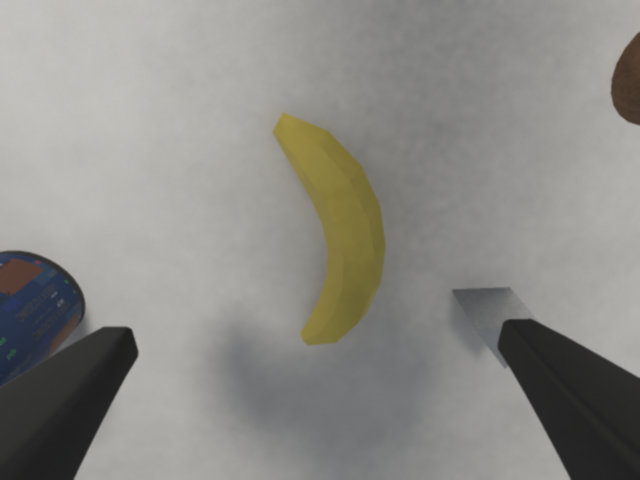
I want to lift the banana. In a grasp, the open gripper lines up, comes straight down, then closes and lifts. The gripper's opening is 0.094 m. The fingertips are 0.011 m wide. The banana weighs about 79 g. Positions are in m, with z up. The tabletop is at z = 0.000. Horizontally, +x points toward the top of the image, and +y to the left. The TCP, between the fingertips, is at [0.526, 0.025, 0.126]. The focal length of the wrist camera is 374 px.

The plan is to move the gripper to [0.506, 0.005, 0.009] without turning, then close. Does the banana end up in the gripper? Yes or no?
Yes

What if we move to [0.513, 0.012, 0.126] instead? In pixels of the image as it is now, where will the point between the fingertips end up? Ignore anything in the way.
[368, 373]

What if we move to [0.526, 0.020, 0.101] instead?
[333, 284]

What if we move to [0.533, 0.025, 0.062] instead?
[316, 216]

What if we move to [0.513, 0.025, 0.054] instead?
[316, 252]

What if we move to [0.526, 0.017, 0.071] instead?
[339, 242]

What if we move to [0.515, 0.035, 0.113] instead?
[287, 336]

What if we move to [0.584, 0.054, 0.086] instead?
[217, 84]
